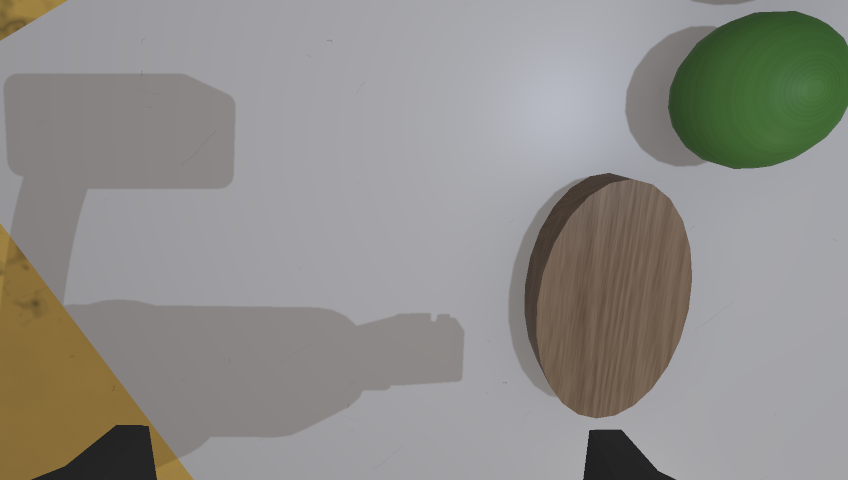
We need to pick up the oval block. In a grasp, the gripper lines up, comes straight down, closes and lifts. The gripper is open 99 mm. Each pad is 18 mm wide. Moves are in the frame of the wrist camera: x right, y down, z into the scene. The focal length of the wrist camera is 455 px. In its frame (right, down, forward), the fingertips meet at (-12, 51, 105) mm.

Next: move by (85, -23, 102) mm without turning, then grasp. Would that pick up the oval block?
Yes

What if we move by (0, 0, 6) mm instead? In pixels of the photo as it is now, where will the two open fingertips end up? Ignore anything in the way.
(168, 447) and (576, 450)

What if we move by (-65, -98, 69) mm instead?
(90, 112) and (351, 117)

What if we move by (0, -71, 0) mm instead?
(154, 150) and (584, 157)

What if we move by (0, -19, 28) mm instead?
(212, 345) and (550, 349)
